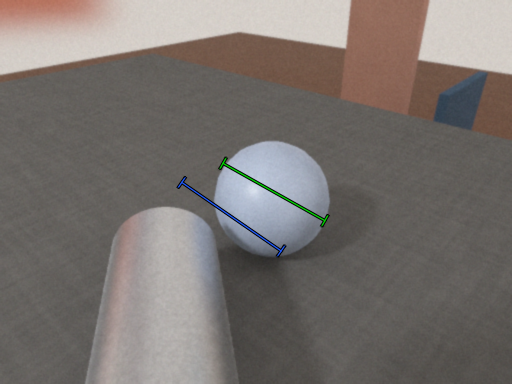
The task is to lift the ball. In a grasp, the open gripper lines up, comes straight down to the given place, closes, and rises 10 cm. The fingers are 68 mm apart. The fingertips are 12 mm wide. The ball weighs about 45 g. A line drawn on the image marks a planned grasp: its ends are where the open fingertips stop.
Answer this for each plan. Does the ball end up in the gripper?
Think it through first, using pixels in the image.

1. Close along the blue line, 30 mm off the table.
Open fingertips: (181, 182) and (281, 250)
Way in: clear.
The fingers overlap it by 12 mm from their tips.
They meet a corner or a slope.
That's too steep for friction to hold.
Answer: No.
